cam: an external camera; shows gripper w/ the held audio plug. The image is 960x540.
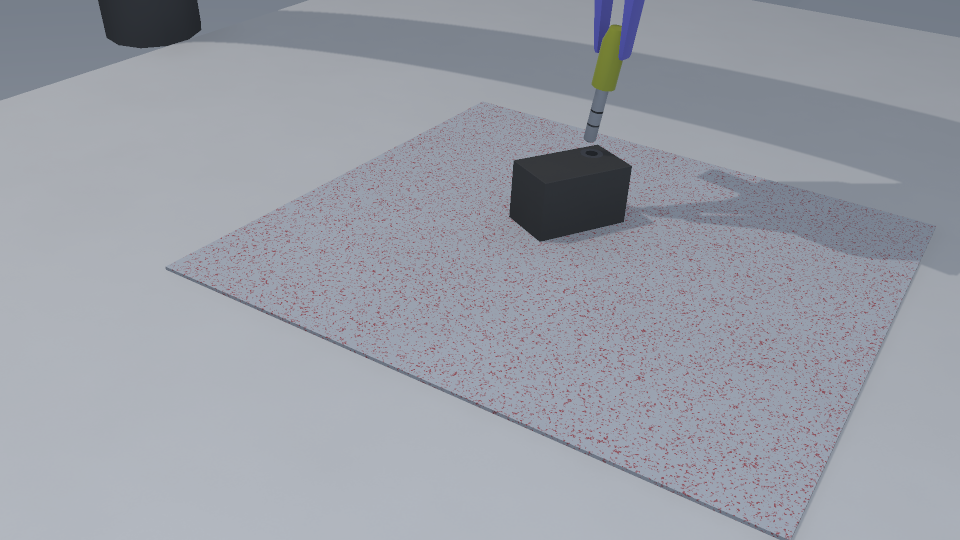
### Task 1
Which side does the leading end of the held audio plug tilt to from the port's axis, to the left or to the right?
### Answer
left
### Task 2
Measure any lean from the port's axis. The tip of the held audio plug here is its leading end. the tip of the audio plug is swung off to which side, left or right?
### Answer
left
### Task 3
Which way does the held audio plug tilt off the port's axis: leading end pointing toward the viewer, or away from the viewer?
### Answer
away
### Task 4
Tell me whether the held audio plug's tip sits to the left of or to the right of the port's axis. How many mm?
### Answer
2.0 mm left
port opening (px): x=591, y=153
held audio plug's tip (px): x=589, y=140
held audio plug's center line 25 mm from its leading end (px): x=600, y=95
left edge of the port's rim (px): x=585, y=152
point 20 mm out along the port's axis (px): x=596, y=116
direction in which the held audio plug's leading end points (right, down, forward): [-0.16, 0.80, 0.57]
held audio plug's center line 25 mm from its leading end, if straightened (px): x=594, y=93
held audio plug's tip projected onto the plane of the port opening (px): x=587, y=152
